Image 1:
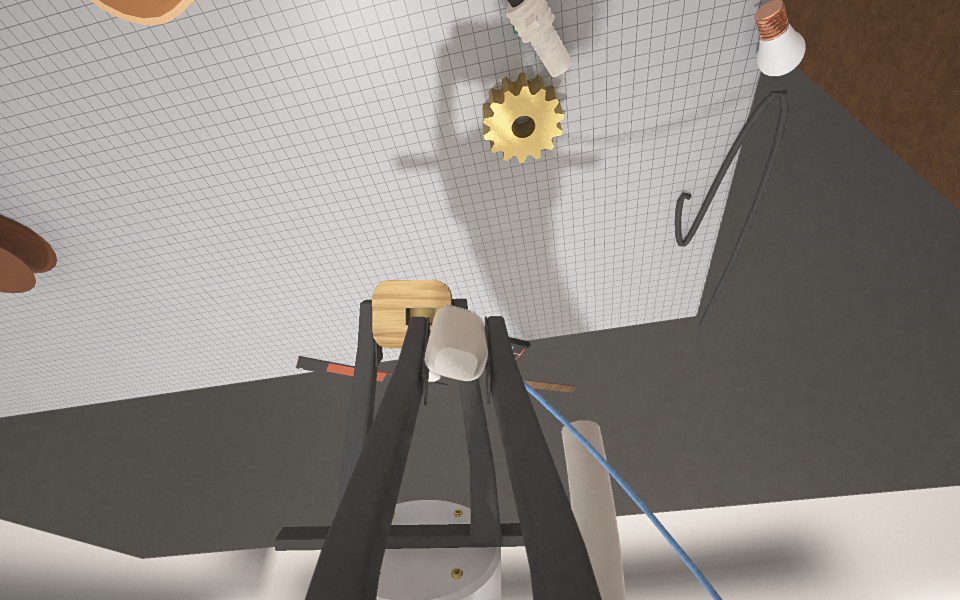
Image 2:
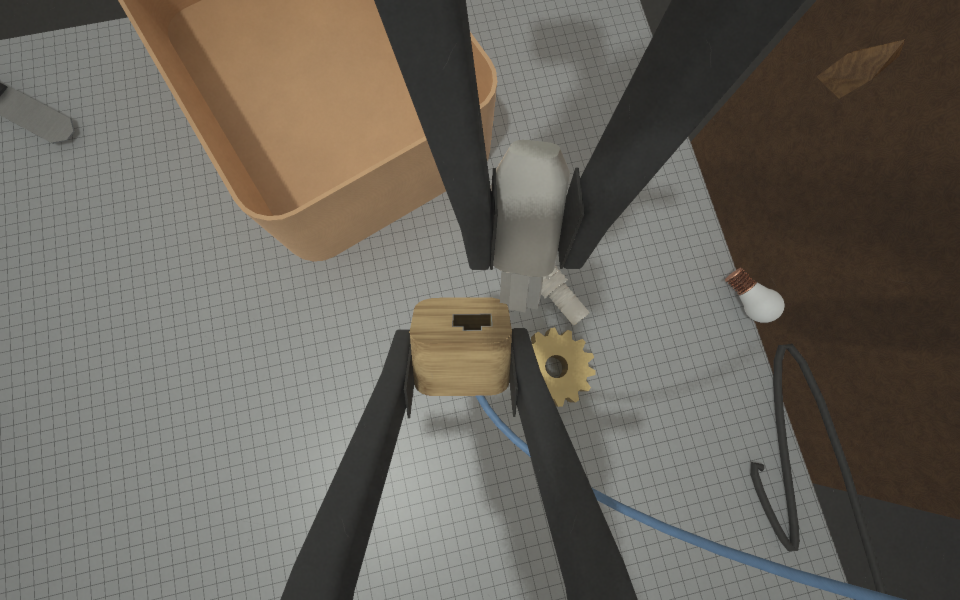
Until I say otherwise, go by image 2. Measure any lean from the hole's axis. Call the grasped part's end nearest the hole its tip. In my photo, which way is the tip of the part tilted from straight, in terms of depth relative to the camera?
Away from the camera
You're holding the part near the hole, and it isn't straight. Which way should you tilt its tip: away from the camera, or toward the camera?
toward
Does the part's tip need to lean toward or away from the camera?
It needs to lean toward the camera.
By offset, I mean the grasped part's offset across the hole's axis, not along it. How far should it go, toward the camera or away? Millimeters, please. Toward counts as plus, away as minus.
+2 mm
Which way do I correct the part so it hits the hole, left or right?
left
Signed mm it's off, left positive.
-15 mm
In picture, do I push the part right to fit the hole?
No
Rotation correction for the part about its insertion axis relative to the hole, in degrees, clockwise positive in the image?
-16
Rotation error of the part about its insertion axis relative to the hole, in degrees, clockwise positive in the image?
+16
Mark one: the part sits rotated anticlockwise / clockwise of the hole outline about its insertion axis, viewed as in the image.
clockwise
